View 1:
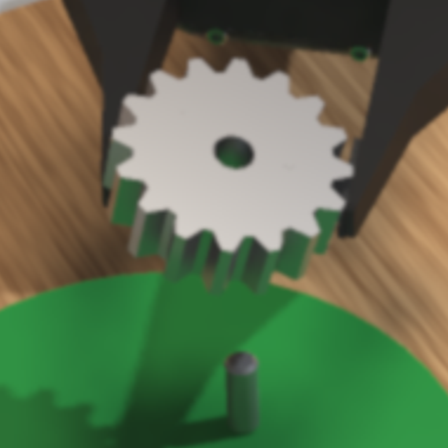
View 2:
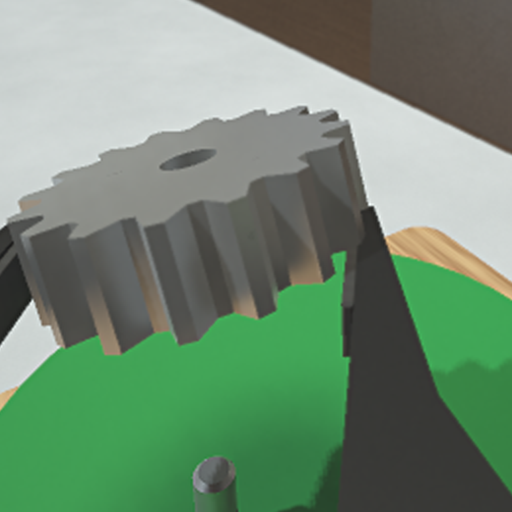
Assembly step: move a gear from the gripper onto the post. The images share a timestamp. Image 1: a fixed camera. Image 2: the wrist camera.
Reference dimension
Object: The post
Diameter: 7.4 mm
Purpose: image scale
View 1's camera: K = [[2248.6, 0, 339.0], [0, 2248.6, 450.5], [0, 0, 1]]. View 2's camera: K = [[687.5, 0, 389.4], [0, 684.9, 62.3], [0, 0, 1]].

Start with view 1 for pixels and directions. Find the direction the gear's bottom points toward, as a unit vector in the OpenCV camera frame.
[-0.21, 0.51, 0.84]
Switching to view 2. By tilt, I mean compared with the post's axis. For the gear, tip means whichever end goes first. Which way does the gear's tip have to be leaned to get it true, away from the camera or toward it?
Away
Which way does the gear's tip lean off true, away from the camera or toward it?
Toward
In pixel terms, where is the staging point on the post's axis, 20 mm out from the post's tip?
(207, 382)
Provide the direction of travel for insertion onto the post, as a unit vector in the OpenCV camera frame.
[-0.03, 0.94, 0.34]
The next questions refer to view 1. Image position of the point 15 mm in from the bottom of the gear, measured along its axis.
(233, 153)
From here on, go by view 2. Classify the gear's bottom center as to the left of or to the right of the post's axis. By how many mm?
right, 2 mm
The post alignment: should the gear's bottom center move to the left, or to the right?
left
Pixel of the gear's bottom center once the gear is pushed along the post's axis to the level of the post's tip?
(228, 474)
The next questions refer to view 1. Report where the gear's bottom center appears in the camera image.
(221, 198)
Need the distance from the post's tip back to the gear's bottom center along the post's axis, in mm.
46 mm
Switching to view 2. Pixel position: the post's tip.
(213, 470)
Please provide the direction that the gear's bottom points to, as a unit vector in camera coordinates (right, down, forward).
[0.20, 0.96, 0.19]
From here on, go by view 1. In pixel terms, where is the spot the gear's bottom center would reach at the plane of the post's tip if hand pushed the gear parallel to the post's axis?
(228, 356)
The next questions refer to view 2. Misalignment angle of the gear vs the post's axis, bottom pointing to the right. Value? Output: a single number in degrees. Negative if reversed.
11
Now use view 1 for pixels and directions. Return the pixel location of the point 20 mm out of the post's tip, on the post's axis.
(238, 294)
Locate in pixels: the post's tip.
(240, 360)
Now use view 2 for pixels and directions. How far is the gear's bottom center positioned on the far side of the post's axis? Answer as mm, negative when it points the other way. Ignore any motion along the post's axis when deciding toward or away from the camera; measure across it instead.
-2
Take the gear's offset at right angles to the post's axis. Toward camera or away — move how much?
2 mm away from the camera.
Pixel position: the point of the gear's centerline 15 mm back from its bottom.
(189, 161)
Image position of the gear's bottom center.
(214, 253)
